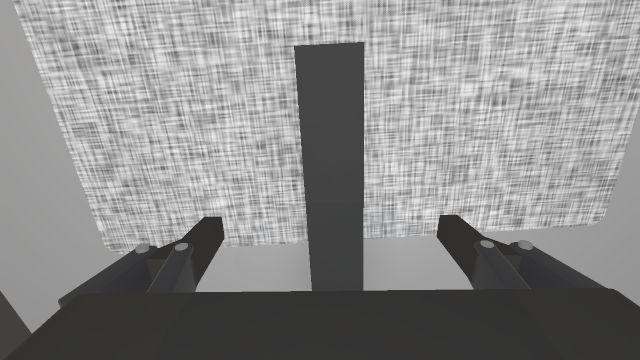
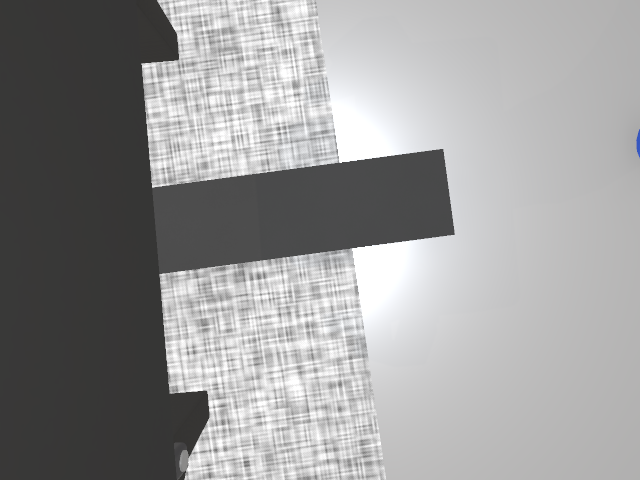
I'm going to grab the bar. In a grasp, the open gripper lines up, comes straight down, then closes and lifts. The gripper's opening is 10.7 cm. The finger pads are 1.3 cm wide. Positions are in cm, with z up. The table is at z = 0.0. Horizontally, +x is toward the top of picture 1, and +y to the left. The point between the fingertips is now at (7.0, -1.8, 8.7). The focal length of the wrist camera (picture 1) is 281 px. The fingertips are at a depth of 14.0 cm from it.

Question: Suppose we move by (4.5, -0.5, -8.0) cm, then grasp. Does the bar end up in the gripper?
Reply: Yes.
